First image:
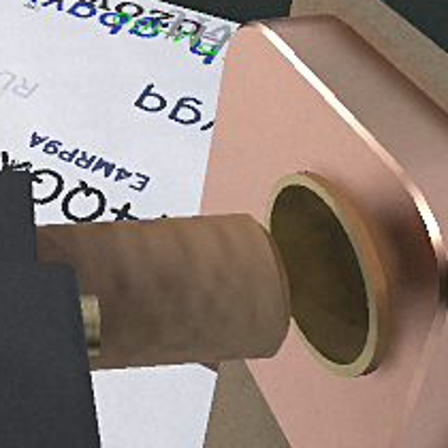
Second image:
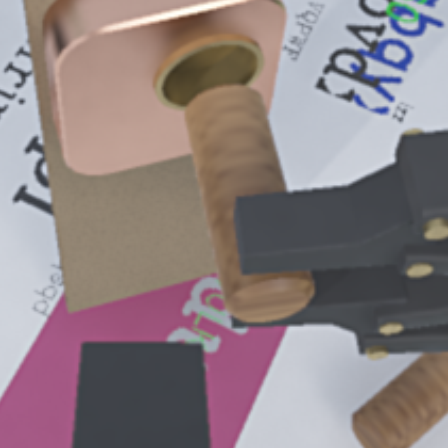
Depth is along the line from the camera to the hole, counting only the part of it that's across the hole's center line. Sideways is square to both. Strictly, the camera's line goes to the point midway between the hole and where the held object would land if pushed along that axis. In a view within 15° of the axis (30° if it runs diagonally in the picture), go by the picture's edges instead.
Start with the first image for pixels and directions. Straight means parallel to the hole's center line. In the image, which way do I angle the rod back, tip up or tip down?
Tip up
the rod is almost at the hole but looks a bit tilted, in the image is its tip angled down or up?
its tip is angled down.
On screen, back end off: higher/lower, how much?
Higher, 5°
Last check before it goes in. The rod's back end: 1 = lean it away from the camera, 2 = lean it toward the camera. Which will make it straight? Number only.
2
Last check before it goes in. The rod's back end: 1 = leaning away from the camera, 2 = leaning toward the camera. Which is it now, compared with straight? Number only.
1
